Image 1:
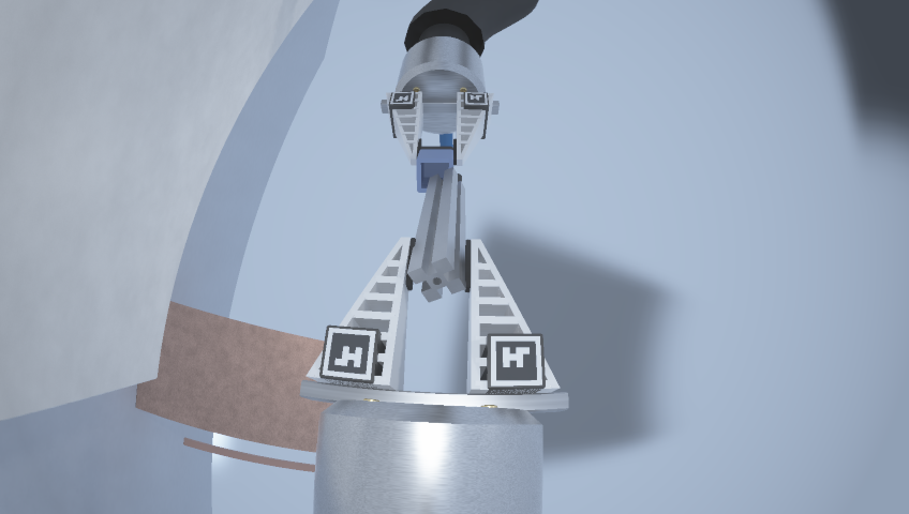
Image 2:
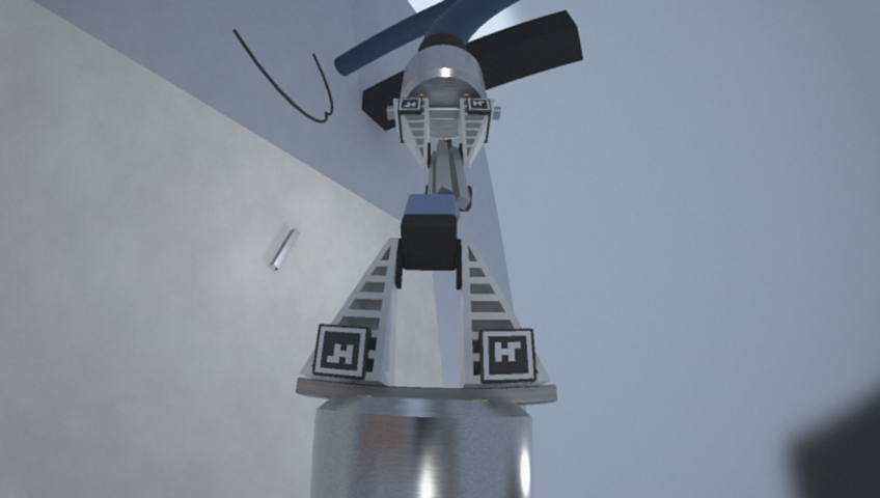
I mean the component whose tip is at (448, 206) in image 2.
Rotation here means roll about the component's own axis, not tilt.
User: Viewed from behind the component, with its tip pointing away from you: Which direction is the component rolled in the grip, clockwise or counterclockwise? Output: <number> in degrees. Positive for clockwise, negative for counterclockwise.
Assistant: -28

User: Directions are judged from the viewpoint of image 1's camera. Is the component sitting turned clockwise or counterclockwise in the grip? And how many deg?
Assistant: 28° counterclockwise

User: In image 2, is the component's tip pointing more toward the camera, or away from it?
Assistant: Toward

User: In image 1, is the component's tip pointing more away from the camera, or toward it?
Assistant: Away
